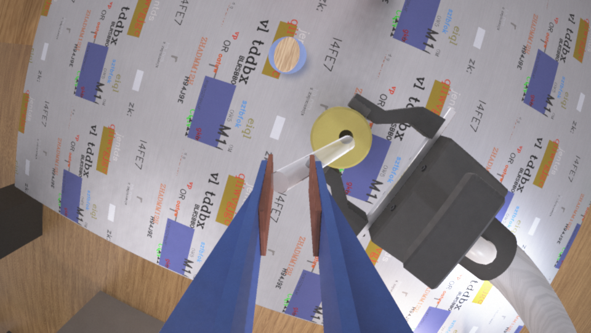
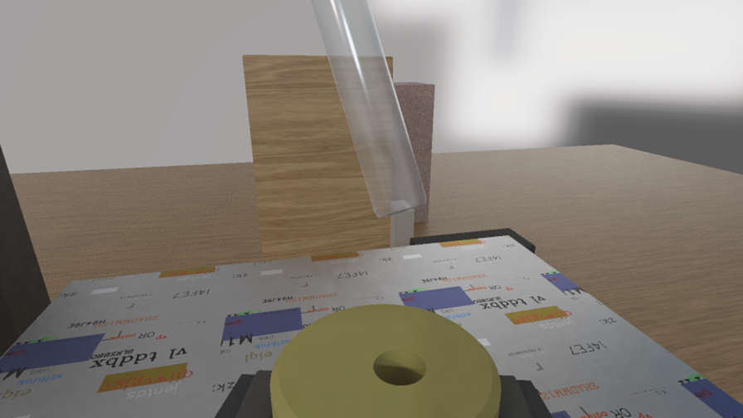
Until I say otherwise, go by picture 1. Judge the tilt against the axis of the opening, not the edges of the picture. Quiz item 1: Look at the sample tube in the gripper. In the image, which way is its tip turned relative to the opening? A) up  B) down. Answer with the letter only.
A
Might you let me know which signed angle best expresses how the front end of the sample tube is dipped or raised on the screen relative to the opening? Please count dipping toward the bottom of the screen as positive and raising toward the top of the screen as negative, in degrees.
-5°
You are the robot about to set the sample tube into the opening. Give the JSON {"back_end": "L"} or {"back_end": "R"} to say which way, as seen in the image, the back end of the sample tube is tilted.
{"back_end": "L"}
